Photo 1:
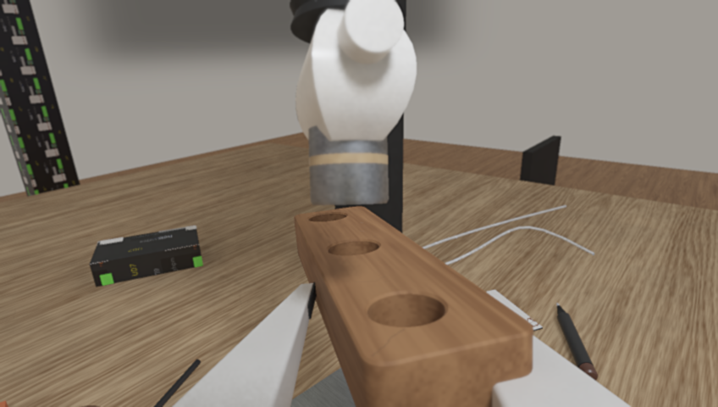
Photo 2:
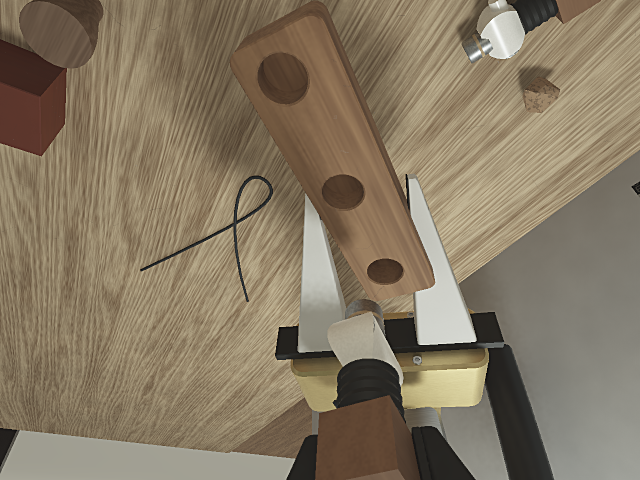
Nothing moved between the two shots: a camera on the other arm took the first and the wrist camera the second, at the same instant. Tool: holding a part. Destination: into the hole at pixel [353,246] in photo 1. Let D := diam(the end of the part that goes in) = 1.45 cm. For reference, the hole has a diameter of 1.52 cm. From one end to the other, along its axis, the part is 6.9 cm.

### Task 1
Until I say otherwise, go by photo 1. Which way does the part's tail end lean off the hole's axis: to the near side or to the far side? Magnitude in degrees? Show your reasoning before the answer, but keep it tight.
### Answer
If it were straight, the part would be seen about 79° from end-on
It's seen about 89° from end-on
Its tail end leans 89 - 79 = 10° to the far side, so its tip points to the near side
Answer: 10 degrees to the far side

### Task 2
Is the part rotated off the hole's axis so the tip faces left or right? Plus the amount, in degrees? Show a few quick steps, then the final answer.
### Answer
Tip at (349, 203)
30 mm back along its center line: (345, 41)
If it were straight, that would be at (334, 33)
The difference has a component of 10.1 px right
At about 5.61 px/mm, that's 10.1 / 5.61 = 1.8 mm
Its tail end leans asin(1.8 / 30) = 3° that way, so its tip points left
Answer: 3 degrees left

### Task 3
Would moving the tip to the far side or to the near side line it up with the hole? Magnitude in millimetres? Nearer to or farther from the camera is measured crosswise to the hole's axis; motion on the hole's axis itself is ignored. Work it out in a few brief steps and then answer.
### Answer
Photo 1: tip at (349, 203), hole at (353, 246)
Photo 2: tip at (363, 312), hole at (342, 193)
Let g be the gap along the axis, d the offset away from photo 1's camera, and s the offset to the right in photo 1
s ≈ 0.0 mm
In photo 1 it looks 8.0 mm out along the axis: 0.96 g + 0.29 d = 8.0
In photo 2 it looks 45.9 mm out along the axis: 0.57 g - 0.79 d - 0.19 s = 45.9
Solving: g = 21.3 mm, d = -42.8 mm
Answer: 42.8 mm to the far side
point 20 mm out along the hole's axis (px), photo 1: (347, 179)
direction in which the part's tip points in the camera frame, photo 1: [0.03, 1.00, 0.04]
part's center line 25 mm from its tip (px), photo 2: (366, 362)
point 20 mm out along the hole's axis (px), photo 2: (341, 228)
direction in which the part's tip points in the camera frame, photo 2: [0.05, -0.51, 0.86]
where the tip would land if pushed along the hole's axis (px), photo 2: (362, 273)
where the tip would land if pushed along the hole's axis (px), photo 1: (358, 309)

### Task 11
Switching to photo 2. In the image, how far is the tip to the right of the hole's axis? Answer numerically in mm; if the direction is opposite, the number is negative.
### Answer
8.1
